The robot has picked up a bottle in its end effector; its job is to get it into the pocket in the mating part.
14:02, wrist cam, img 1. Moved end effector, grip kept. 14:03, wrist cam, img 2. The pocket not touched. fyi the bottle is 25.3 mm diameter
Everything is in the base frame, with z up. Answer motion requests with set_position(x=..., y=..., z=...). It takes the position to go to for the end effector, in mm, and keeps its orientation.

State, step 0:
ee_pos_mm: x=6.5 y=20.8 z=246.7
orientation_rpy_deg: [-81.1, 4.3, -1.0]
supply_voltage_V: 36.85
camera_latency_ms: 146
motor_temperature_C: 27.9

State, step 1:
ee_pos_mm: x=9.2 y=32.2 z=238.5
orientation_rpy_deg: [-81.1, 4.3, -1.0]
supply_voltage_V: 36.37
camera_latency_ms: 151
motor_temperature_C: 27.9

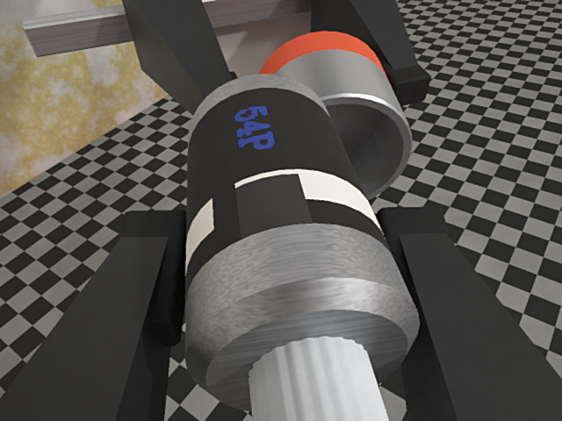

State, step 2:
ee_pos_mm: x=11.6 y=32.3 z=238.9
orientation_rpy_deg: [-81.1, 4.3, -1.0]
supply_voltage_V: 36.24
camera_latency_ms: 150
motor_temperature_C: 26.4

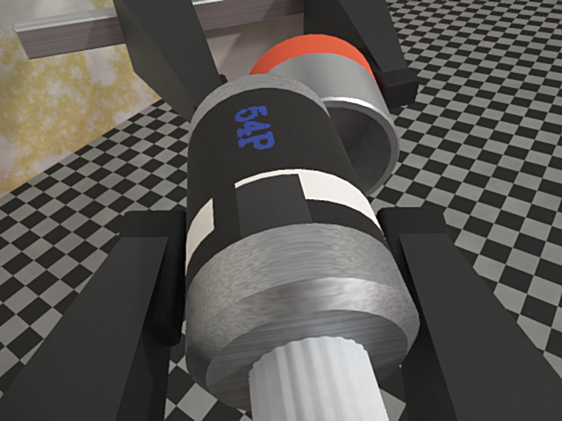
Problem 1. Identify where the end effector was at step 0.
x=6.5 y=20.8 z=246.7
